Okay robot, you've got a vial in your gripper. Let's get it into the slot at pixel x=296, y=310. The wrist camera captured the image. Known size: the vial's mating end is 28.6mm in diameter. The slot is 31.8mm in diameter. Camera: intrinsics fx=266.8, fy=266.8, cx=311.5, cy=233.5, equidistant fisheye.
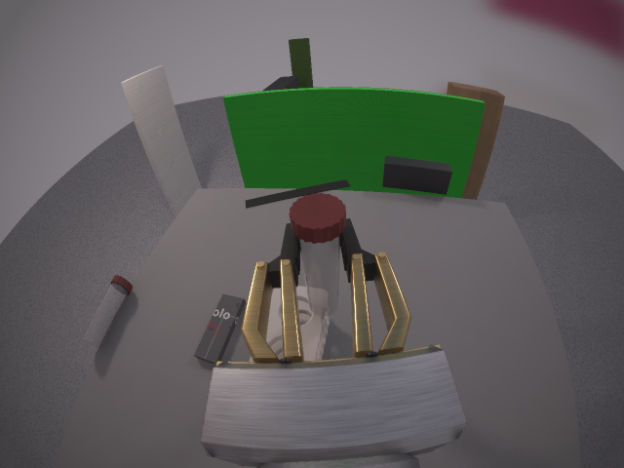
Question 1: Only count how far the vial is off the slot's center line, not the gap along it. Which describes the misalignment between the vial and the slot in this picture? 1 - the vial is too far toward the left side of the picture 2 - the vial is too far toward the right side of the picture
2

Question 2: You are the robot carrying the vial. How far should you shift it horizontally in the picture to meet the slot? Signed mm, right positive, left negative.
-27.5 mm
